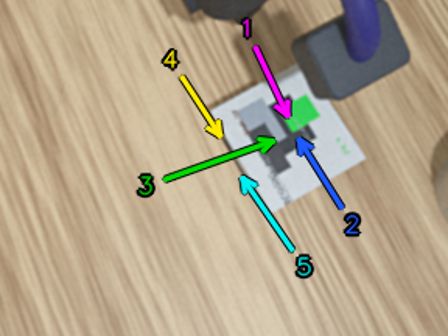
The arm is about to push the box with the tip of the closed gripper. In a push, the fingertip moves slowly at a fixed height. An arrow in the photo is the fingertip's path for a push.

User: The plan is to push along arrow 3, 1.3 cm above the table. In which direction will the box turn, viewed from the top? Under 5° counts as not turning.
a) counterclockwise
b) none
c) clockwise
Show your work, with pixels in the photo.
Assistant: The push goes from [165, 179] to [272, 141].
In the photo, it goes mostly right.
The center of mass is at [284, 137].
The push's line passes through the center of mass.
Pushing right, through the center of mass, slides it with almost no turn.
Answer: b
